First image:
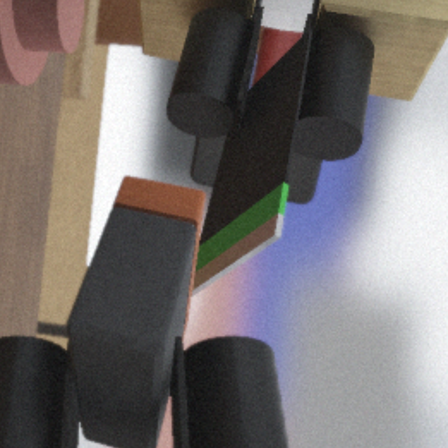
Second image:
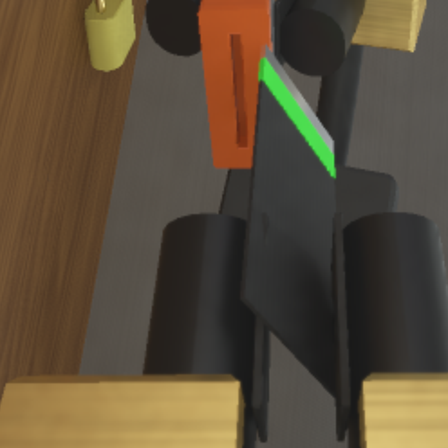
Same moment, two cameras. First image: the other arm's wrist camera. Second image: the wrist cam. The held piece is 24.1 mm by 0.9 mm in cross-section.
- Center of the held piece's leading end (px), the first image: (227, 270)
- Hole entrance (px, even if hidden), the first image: (159, 257)
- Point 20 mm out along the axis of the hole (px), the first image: (187, 165)
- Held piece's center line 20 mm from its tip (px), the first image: (248, 175)
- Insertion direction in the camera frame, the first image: [-0.27, 0.73, -0.63]
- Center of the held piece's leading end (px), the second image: (298, 95)
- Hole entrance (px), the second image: (239, 94)
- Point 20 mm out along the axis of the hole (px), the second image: (229, 173)
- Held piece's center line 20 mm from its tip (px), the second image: (298, 175)
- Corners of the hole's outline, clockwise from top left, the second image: (229, 35), (240, 34), (247, 148), (238, 148)
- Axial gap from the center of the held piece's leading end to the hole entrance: 1 mm
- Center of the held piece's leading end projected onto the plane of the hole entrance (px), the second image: (298, 93)
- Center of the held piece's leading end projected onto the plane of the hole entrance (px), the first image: (226, 273)
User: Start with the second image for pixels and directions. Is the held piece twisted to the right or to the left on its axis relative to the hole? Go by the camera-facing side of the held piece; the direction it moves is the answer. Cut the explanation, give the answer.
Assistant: Left
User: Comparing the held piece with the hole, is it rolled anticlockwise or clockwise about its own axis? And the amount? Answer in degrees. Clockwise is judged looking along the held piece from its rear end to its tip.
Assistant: 29° anticlockwise
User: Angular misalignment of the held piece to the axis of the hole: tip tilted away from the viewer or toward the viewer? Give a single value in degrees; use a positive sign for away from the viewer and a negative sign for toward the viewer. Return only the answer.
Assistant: 0
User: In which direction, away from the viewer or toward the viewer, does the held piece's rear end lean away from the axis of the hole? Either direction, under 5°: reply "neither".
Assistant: neither
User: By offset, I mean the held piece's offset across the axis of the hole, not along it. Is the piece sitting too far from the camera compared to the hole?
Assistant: No
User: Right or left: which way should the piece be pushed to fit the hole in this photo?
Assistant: It should be pushed to the left.
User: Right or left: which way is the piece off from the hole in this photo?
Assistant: It's off to the right.
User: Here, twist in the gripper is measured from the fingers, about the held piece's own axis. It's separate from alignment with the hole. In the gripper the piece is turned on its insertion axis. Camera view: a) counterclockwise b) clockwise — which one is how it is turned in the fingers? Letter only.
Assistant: a
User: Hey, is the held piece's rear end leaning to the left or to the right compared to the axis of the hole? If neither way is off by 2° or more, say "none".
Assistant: none
